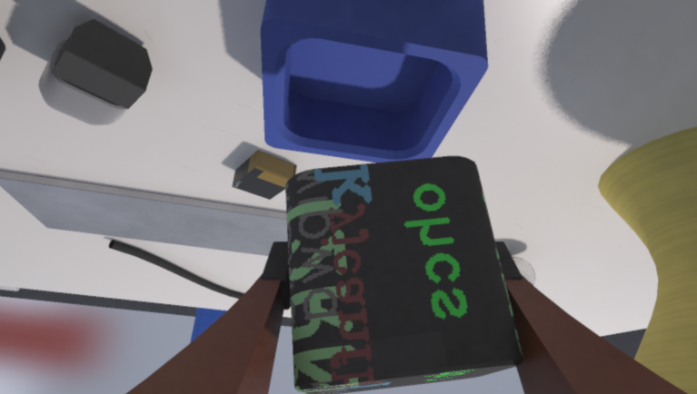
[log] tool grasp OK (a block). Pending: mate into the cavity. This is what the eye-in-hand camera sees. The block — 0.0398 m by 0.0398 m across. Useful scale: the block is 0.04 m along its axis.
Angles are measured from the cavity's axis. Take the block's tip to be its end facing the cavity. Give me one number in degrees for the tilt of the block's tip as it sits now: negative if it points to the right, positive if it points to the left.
+9.5°
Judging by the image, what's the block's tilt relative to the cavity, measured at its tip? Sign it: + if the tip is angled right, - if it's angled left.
-9.5°
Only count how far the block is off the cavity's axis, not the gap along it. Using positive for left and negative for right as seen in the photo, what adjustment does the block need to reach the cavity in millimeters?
+6.2 mm
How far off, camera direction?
7.5 mm too close to the camera.
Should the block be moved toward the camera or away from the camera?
away from the camera
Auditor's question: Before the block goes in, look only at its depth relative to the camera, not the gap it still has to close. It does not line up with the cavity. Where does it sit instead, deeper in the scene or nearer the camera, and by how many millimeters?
Nearer the camera, 7.5 mm
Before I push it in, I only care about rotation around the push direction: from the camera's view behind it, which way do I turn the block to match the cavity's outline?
Clockwise
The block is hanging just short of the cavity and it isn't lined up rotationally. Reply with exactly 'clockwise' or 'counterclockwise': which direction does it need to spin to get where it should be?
clockwise
